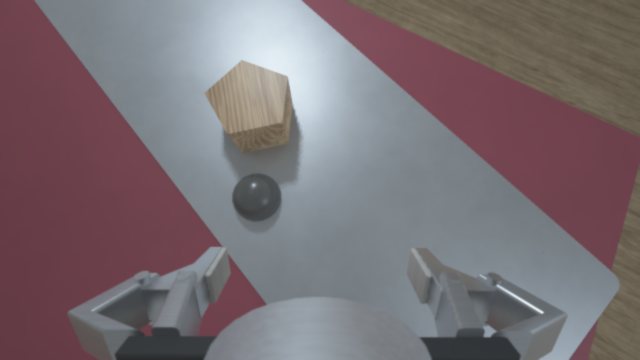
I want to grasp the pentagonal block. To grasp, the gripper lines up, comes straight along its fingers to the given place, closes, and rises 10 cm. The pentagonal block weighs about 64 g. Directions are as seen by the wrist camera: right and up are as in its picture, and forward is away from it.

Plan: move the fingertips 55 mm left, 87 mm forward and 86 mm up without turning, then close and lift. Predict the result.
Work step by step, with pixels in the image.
Open fingertips: [201, 119] and [301, 120]
Their height above the table: 22 mm
Way in: clear.
The fingers overlap it by 23 mm from their tips.
Width at the pads: 56 mm
Once gripped, the pads press on it about 20° from head-on.
Weight: about 64 g
Center of mass: [254, 109]
The pads can hold that.
Answer: It's held firmly, and lifts cleanly.

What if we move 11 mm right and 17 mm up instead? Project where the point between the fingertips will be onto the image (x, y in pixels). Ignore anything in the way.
[343, 224]

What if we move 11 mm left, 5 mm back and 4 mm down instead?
[293, 273]
